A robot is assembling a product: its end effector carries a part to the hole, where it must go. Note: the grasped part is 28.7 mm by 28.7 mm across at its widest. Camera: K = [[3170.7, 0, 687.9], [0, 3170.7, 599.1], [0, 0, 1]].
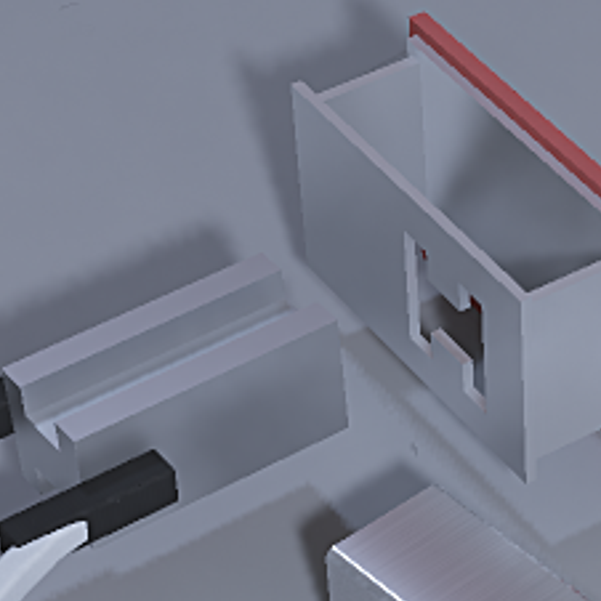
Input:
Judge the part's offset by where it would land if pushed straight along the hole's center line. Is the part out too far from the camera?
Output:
Yes
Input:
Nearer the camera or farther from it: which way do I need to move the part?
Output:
Nearer the camera.
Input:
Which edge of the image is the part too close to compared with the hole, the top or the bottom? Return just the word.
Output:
top
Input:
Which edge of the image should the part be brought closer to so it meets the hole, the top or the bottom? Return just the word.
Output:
bottom
